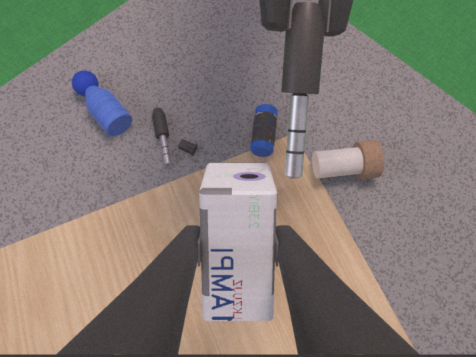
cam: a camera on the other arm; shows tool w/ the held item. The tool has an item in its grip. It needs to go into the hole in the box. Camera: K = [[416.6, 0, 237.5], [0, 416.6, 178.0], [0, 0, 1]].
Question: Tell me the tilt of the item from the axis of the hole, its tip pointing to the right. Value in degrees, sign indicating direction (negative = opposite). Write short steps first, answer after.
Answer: Tip at (293, 177)
50 mm back along its center line: (304, 33)
If it were straight, that would be at (298, 31)
The difference has a component of 6.8 px to the right
At about 3.02 px/mm, that's 6.8 / 3.02 = 2.3 mm
Its rear end leans asin(2.3 / 50) = 3° that way, so its tip points to the left
Answer: -3
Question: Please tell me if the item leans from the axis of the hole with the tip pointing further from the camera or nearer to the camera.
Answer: nearer
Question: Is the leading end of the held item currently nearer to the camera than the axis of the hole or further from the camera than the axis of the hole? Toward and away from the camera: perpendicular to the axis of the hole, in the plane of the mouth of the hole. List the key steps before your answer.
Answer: Tip at (293, 177), hole at (249, 176)
Gap along the axis ≈ 0.9 mm
Pushed straight in, it lands at (293, 180)
Its miss has a component of 2.6 px nearer to the camera
Scale that way ≈ 0.75 px/mm
Offset = 2.6 / 0.75 = 3.5 mm
Answer: nearer
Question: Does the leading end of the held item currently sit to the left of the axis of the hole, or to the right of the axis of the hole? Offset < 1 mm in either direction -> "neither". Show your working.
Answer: Tip at (293, 177), hole at (249, 176)
Gap along the axis ≈ 0.9 mm
Pushed straight in, it lands at (293, 180)
Its miss has a component of 43.9 px to the right
Scale that way ≈ 2.72 px/mm
Offset = 43.9 / 2.72 = 16.1 mm
Answer: right
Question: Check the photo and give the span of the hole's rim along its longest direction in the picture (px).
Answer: 19
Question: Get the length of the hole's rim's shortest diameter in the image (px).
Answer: 5
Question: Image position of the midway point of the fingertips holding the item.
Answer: (303, 32)
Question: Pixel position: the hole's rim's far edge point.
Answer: (249, 173)
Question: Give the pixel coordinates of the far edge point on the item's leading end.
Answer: (292, 176)
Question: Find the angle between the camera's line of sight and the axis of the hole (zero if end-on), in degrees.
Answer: 74
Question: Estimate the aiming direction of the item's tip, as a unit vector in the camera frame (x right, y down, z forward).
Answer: [-0.05, 0.98, 0.19]
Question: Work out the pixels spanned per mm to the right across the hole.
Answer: 2.7
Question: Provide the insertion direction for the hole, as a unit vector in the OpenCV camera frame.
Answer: [0.00, 0.96, 0.28]
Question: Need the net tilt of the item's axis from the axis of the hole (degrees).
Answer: 6
